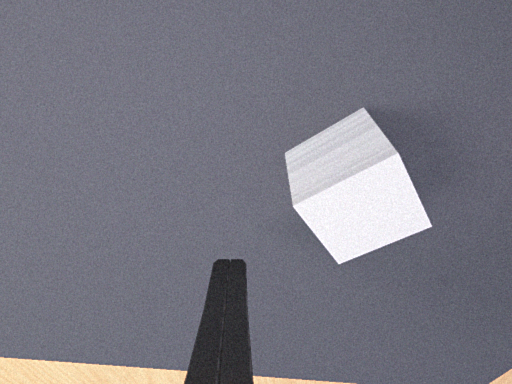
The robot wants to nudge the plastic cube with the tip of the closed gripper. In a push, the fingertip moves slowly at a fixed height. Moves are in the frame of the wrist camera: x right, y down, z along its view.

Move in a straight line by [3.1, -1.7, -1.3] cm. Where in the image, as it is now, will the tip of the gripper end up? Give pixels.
[328, 216]

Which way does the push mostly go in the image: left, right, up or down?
right

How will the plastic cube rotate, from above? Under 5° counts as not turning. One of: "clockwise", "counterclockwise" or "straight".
straight
